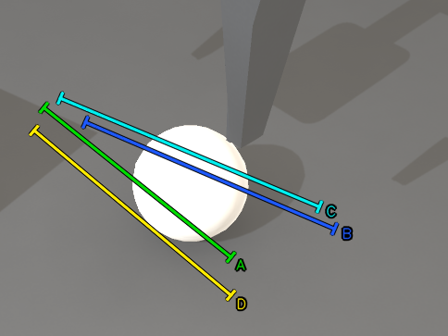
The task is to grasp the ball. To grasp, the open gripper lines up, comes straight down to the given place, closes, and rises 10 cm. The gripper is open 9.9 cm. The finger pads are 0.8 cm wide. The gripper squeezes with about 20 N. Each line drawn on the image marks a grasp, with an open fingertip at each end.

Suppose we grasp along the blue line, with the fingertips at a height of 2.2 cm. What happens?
It's held firmly, and lifts cleanly.
